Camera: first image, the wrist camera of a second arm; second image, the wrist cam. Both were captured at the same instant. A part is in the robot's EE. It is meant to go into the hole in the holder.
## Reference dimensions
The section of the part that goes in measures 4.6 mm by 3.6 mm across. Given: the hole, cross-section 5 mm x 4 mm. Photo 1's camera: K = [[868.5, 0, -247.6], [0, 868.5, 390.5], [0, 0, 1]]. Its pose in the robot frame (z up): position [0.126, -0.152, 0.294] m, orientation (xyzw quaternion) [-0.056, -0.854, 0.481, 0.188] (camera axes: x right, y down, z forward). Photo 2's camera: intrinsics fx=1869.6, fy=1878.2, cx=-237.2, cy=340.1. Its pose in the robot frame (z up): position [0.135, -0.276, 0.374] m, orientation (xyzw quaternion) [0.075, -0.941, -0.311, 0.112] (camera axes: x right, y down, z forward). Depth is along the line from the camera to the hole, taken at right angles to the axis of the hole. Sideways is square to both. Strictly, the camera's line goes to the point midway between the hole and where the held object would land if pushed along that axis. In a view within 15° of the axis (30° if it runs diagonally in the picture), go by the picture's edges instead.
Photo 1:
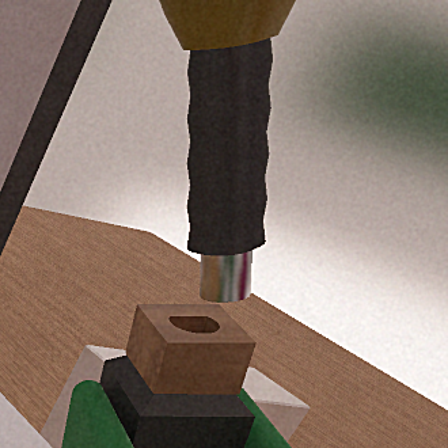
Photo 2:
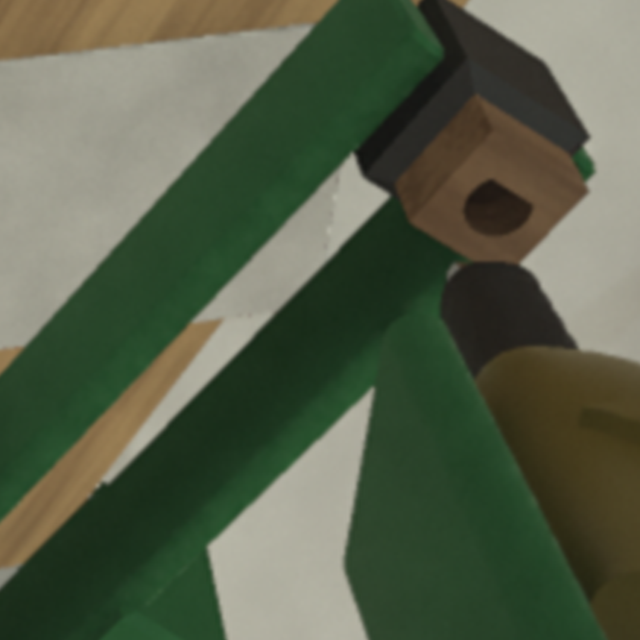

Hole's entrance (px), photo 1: (194, 322)
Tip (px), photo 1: (224, 294)
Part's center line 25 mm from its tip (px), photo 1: (230, 28)
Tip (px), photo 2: (479, 280)
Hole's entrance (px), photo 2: (498, 206)
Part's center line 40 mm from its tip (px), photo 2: (599, 514)
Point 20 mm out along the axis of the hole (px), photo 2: (569, 353)
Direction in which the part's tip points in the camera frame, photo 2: [0.19, -0.34, 0.92]
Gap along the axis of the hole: 5.1 mm
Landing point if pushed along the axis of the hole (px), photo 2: (464, 246)
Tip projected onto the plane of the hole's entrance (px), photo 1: (210, 339)
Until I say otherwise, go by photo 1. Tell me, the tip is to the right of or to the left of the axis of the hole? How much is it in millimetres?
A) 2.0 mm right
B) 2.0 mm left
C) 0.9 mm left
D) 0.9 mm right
A
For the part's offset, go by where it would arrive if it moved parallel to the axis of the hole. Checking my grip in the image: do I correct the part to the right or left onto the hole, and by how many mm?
Left, 2.0 mm
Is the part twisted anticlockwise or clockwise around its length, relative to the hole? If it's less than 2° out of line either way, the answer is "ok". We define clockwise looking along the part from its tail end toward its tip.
Anticlockwise
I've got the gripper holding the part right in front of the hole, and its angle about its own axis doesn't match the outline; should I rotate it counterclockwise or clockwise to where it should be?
Rotate it 31° clockwise.
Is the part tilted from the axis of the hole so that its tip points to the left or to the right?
Right
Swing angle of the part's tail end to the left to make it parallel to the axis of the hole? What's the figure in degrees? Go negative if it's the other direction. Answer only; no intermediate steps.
-13
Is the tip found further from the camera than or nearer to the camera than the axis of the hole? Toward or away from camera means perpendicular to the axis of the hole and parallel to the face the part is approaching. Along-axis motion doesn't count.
Nearer
